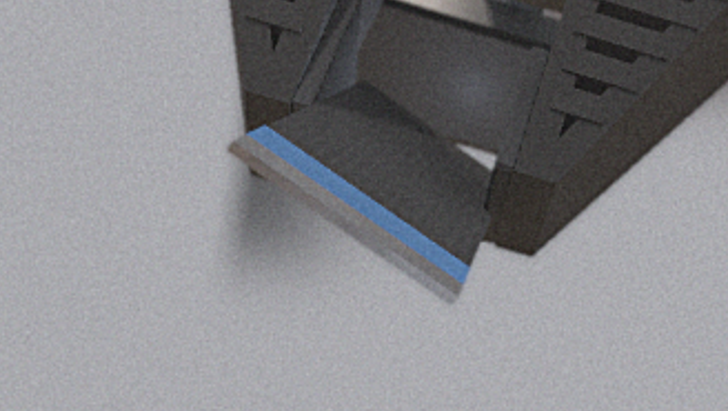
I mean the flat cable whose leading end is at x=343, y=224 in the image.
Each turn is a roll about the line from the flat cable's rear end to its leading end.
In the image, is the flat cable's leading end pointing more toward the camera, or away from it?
toward

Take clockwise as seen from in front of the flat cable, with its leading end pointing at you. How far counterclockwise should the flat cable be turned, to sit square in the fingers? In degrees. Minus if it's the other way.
19

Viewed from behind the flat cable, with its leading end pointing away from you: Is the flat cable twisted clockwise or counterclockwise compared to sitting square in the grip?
counterclockwise

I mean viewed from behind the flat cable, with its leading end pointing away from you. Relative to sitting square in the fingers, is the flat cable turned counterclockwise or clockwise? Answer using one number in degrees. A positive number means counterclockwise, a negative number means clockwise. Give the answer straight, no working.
19

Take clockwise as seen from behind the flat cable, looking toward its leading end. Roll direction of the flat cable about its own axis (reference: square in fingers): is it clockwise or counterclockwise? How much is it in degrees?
19° counterclockwise
